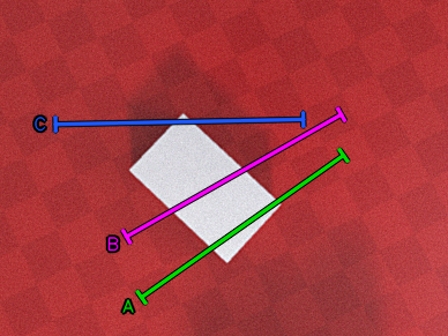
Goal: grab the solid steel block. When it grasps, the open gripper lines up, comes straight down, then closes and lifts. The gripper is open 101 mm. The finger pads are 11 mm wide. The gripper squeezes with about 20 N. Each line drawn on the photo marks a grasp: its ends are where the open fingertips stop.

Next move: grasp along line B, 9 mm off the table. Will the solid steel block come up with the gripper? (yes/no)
yes
